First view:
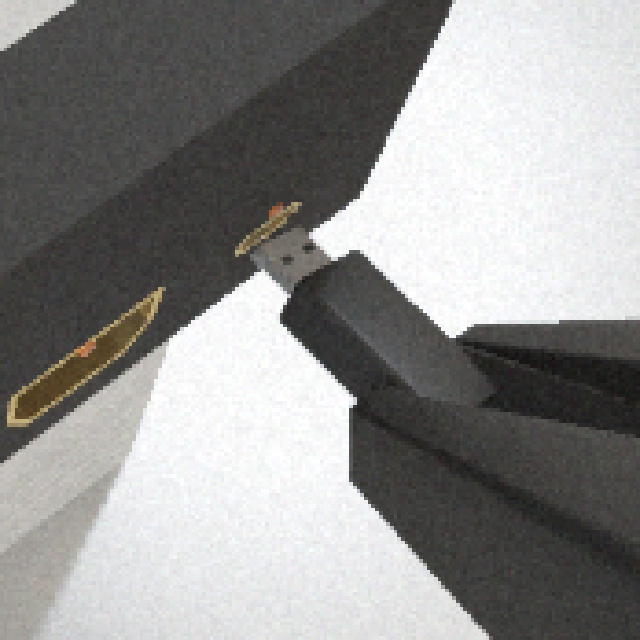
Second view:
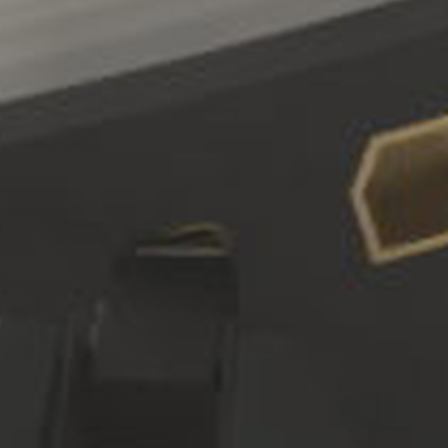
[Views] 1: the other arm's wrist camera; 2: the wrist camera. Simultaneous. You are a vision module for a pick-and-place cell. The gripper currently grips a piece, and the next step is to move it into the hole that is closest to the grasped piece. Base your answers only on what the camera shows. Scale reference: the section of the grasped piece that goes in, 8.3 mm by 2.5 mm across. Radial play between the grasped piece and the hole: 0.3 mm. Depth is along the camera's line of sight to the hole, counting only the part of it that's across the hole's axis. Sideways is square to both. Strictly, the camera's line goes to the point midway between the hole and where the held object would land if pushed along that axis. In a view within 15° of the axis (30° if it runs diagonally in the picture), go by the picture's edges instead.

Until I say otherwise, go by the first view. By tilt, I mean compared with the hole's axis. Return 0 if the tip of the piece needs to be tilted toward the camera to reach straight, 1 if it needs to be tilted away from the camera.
0

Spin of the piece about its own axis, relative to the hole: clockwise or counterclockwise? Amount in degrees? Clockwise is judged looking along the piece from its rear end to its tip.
clockwise, 16°
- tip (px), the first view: x=274, y=241
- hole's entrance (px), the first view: x=267, y=228
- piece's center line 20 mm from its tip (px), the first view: x=396, y=362
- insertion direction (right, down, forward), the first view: [-0.62, -0.72, 0.31]
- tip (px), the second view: x=182, y=258
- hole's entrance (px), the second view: x=177, y=250
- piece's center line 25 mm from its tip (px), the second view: x=157, y=390
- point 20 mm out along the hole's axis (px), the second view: x=148, y=338
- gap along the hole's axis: 1.9 mm
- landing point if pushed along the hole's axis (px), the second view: x=185, y=250
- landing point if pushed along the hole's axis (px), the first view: x=263, y=230
